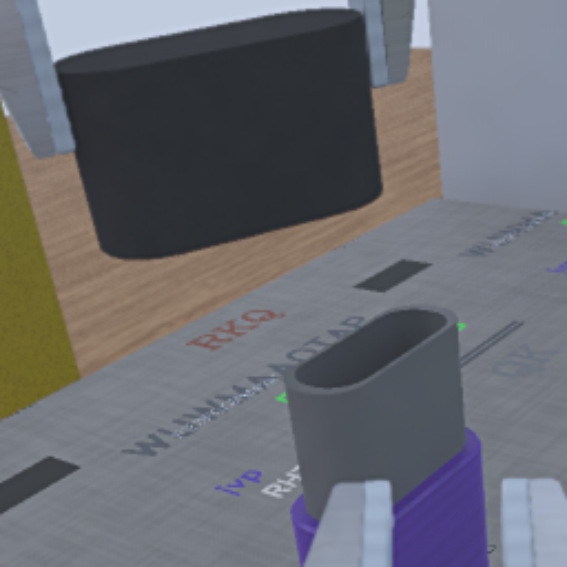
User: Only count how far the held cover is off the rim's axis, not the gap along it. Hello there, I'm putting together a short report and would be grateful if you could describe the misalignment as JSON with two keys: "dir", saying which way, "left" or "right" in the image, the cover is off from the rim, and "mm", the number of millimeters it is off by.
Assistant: {"dir": "left", "mm": 16.0}

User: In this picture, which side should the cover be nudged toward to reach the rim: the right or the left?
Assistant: It should be nudged toward the right.

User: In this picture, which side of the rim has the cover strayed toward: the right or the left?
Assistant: It has strayed toward the left.

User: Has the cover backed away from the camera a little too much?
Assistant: No

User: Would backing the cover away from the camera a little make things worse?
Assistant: No

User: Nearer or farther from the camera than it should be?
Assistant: nearer
